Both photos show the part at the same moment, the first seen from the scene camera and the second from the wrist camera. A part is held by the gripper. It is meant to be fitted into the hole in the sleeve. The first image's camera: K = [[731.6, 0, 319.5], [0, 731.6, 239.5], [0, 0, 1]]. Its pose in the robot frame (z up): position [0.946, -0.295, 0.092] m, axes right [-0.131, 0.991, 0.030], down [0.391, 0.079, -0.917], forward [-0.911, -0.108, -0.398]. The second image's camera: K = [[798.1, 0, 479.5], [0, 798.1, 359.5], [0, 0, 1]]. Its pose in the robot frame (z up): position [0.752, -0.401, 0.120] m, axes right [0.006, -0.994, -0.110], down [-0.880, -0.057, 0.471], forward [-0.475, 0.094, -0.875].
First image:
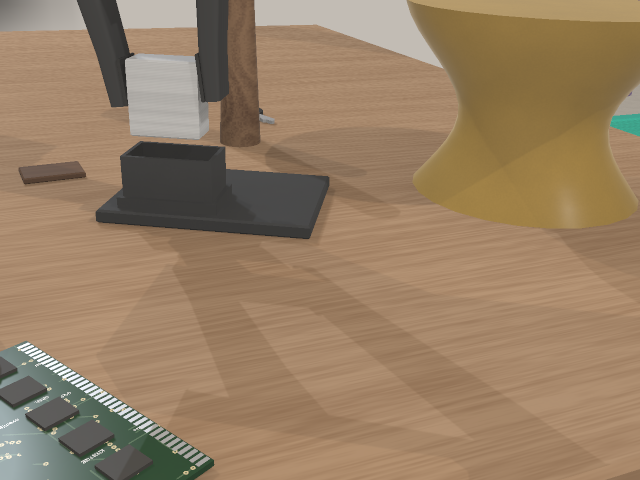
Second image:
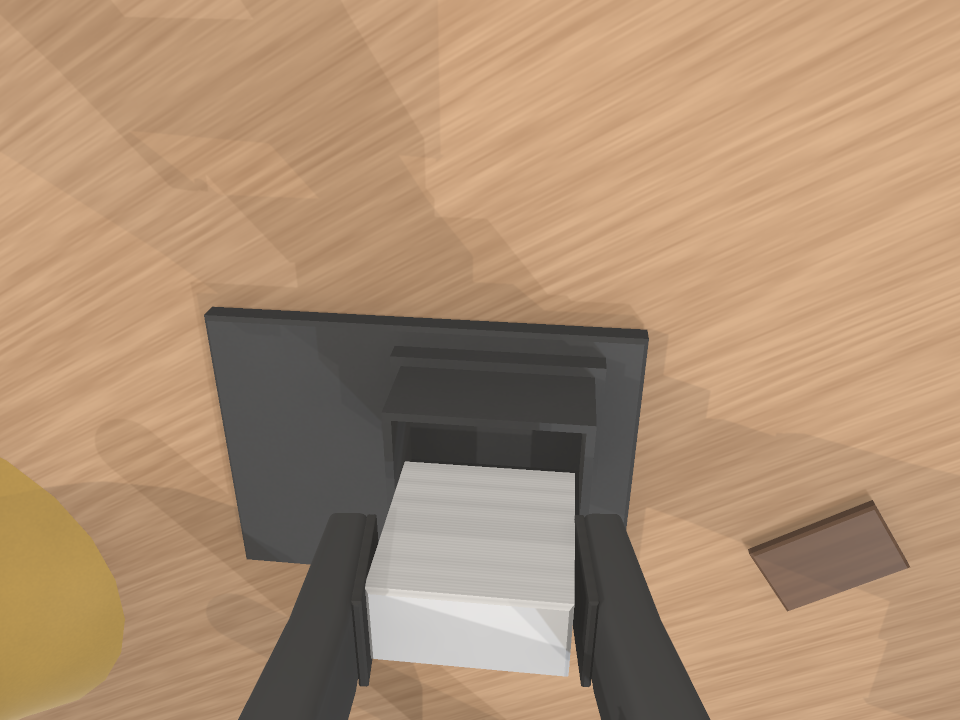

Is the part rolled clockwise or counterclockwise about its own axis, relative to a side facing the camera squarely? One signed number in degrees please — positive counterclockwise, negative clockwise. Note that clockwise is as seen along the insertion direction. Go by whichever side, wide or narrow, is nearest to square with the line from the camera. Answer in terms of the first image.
-19
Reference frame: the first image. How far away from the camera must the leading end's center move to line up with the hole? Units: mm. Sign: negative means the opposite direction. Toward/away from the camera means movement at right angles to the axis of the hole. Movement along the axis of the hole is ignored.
-0.2
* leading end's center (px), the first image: (170, 133)
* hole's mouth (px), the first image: (174, 151)
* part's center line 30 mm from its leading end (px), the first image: (166, 59)
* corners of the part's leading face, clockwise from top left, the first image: (132, 135), (143, 128), (207, 132), (198, 140)
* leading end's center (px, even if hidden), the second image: (489, 497)
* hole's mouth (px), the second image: (487, 472)
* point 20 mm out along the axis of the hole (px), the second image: (474, 548)
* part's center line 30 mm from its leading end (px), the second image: (467, 632)
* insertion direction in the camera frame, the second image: [0.11, -0.47, 0.88]
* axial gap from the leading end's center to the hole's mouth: 7.3 mm
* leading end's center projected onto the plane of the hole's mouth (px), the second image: (493, 472)
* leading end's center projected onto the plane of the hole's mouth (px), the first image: (171, 151)
